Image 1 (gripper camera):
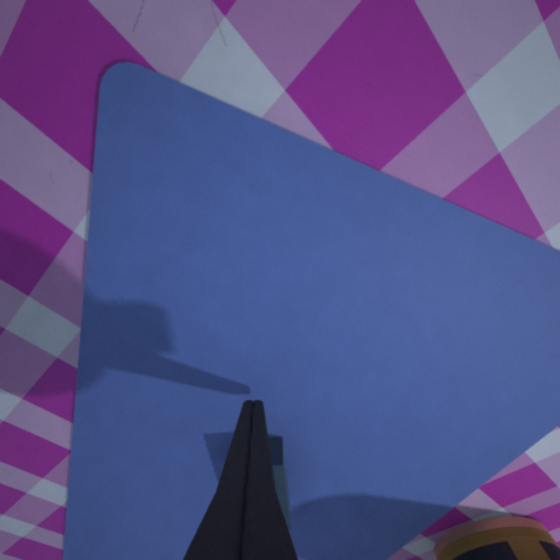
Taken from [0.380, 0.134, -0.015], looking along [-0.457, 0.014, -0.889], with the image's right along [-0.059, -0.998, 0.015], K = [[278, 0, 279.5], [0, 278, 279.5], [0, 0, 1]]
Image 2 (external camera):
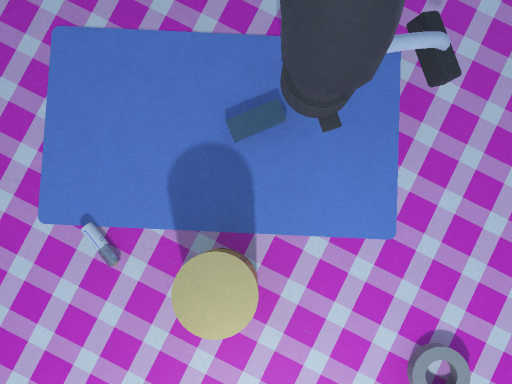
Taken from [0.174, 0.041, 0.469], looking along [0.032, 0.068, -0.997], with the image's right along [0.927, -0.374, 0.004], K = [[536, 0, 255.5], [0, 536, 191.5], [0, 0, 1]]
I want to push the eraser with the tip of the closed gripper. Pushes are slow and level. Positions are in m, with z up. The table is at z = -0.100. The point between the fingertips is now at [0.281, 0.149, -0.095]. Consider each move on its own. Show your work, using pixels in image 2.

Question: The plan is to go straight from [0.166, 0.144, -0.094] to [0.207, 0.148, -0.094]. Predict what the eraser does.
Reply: Center of mass: [256, 120]
Path: [209, 145] to [244, 127]
Looking along the push, its line passes 0.001 m right of the center of mass.
That leaves almost no lever to turn it.
Answer: It slides along with almost no turn.

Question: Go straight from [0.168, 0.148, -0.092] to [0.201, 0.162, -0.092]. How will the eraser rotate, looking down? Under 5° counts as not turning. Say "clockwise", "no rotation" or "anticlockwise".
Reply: Center of mass: [256, 120]
Path: [210, 141] to [234, 116]
Looking along the push, its line passes 0.019 m left of the center of mass.
Pushing on the left turns it clockwise.
Answer: clockwise
